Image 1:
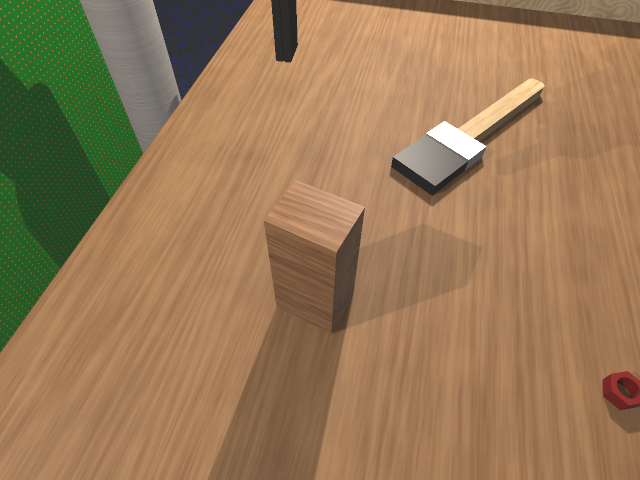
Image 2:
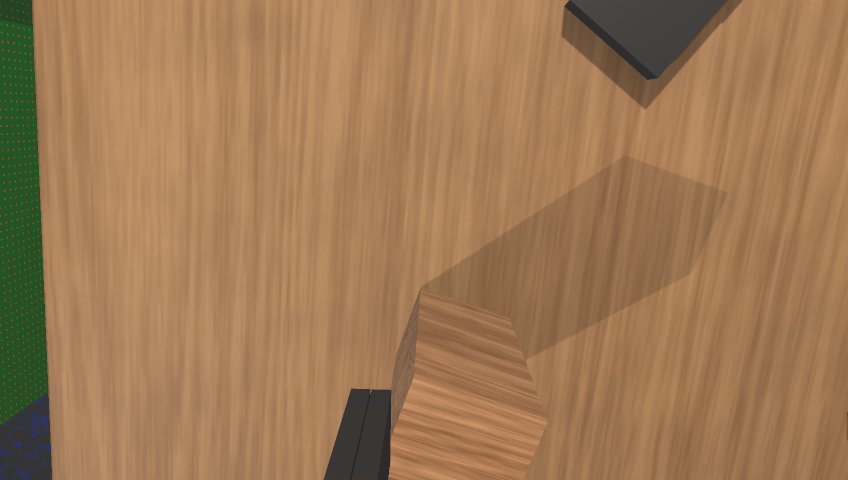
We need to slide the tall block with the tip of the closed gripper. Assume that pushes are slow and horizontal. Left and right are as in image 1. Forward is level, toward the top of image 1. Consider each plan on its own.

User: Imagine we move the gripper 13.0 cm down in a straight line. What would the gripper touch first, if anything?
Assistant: Nothing

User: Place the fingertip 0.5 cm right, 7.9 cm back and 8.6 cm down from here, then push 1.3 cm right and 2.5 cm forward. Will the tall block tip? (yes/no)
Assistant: yes

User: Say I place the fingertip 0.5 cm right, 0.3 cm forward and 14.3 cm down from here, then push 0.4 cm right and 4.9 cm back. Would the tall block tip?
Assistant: No.
